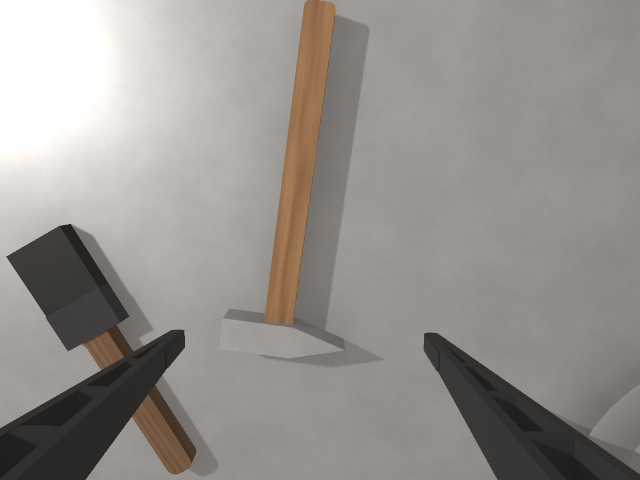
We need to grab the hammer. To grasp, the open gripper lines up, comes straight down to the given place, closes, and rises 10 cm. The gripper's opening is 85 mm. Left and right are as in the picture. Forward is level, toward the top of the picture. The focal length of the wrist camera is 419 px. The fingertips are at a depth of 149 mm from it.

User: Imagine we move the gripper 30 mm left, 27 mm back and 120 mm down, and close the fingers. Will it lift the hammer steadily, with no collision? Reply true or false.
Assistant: true

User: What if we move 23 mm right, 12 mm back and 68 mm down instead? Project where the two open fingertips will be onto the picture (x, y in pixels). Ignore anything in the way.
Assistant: [271, 312] and [434, 314]

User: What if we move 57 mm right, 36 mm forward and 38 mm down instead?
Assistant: [341, 225] and [536, 228]

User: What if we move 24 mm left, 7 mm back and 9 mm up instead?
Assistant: [106, 367] and [358, 370]

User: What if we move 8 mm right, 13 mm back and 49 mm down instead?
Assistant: [236, 326] and [414, 328]
